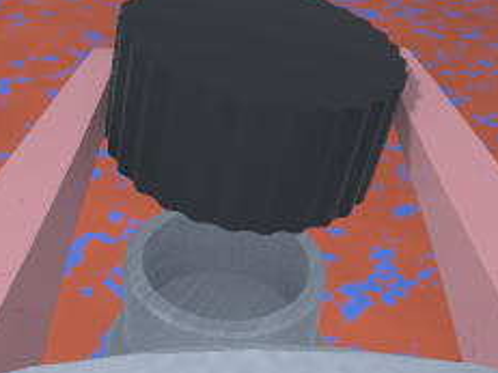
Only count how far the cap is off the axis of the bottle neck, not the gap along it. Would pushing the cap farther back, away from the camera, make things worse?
Yes
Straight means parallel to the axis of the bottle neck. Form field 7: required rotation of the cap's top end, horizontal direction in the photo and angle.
Left, 6°
